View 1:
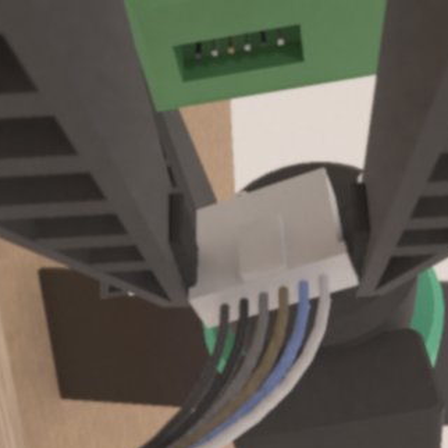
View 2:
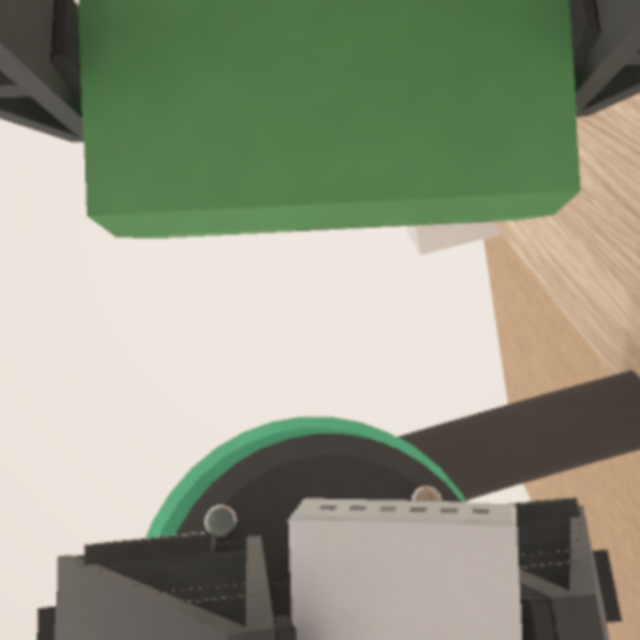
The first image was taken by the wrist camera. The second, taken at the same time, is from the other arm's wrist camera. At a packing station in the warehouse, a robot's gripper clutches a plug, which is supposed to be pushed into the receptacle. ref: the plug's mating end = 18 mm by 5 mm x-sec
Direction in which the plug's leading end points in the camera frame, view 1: [-0.07, -0.76, 0.64]
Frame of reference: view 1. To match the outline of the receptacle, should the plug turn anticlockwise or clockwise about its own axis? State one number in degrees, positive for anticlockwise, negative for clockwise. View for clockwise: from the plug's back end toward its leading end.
-11
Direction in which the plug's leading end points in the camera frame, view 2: [-0.04, -1.00, 0.04]
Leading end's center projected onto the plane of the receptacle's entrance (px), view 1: [259, 107]
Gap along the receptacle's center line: 23 mm
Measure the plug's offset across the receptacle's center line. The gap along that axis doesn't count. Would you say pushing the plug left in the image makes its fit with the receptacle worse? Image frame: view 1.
No
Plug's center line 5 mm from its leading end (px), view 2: [405, 571]
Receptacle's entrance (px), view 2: [396, 225]
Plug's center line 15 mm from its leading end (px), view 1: [272, 280]
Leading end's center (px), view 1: [265, 201]
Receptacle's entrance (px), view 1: [239, 54]
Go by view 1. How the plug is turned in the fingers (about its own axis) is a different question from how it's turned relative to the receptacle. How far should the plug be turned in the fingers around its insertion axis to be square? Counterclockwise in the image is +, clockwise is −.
-18°
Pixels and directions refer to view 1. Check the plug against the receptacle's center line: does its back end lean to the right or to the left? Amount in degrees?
Right, 1 degree
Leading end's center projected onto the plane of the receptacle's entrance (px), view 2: [387, 223]
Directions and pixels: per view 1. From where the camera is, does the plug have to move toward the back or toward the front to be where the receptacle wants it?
front
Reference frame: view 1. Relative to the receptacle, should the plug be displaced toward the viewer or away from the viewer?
Toward the viewer
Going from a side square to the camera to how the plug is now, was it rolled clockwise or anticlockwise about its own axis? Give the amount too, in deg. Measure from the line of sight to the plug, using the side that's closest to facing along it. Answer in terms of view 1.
Anticlockwise, 17 degrees
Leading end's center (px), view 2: [403, 509]
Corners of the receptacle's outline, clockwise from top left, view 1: [172, 46], [299, 23], [304, 61], [182, 82]
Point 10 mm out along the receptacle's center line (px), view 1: [240, 90]
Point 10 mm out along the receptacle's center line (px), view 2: [402, 332]
